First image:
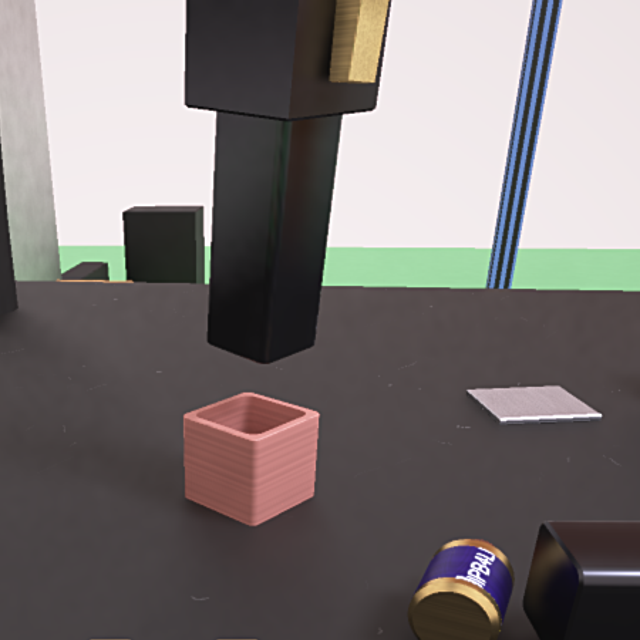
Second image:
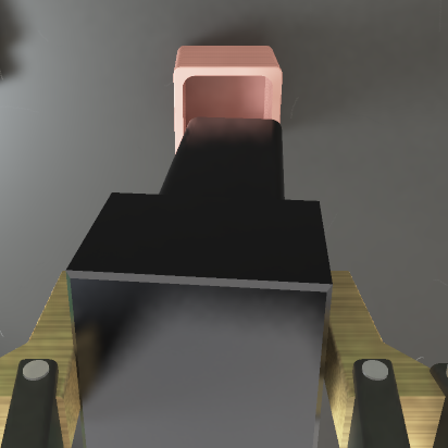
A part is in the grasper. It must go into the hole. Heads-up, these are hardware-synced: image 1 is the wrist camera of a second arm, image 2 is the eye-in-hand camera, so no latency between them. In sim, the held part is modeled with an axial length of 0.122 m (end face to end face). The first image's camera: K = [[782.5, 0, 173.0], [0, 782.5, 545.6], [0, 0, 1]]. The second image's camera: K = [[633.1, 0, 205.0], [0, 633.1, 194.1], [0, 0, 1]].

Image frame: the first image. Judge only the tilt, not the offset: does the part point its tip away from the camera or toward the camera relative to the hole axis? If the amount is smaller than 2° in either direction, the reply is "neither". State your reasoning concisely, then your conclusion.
If it were straight, the part would be seen about 75° from end-on
It's seen about 69° from end-on
Its rear end leans 75 - 69 = 6° toward the camera, so its tip points away from the camera
=> away

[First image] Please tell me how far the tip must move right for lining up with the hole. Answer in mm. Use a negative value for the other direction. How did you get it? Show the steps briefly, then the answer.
Tip at [260, 344], hole at [250, 414]
Gap along the axis ≈ 27.7 mm
Pushed straight in, it lands at [258, 409]
Its miss has a component of 7.8 px right
Scale that way ≈ 2.37 px/mm
Offset = 7.8 / 2.37 = 3.3 mm
=> -3.3

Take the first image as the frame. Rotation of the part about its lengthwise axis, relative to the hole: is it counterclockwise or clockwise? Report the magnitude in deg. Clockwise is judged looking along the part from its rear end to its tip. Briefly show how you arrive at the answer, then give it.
Across its tip, its midline runs from [232, 334] to [290, 355]
Matched to the hole, that would run from [232, 334] to [290, 355]
So it's rolled about 0°
=> 0°

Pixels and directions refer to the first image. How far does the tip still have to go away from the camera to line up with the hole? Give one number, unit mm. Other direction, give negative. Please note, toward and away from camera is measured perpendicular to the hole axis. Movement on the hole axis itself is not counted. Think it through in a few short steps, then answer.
The first image: tip at [260, 344], hole at [250, 414]
The second image: tip at [233, 161], hole at [227, 119]
Let g be the gap along the axis, d the offset away from the first image's camera, and s the offset to the right in the first image
s ≈ 3.3 mm
In the first image it looks 28.1 mm out along the axis: 0.94 g + 0.35 d = 28.1
In the second image it looks 15.5 mm out along the axis: 0.32 g + 0.78 d + 0.54 s = 15.5
Solving: g = 27.6 mm, d = 6.3 mm
=> -6.3
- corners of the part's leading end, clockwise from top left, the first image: [205, 343], [257, 325], [315, 345], [264, 365]
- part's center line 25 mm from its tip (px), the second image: [229, 188]
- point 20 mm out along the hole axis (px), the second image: [228, 136]
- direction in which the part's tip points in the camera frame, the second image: [0.10, -0.40, 0.91]
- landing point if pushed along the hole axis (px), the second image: [231, 135]
